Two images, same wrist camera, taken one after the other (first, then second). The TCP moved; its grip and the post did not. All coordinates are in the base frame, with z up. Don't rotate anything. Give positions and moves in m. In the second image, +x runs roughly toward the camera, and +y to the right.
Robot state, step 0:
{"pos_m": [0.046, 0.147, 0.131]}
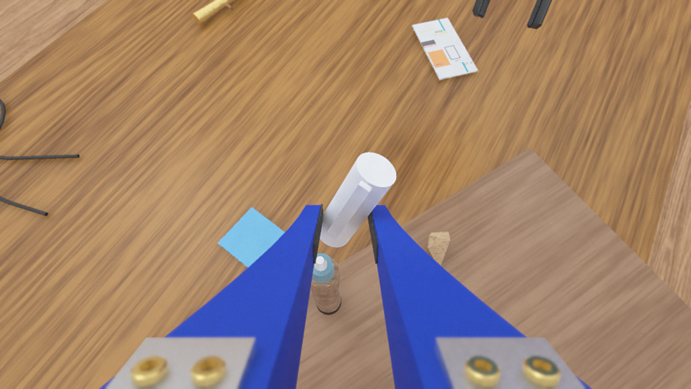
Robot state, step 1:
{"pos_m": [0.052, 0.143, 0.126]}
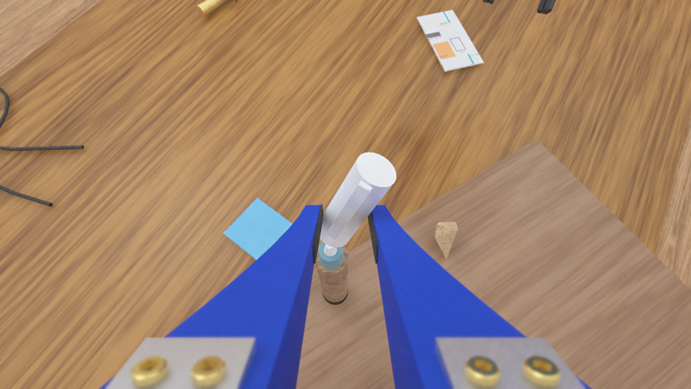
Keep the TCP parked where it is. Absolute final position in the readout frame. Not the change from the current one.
[0.052, 0.143, 0.126]
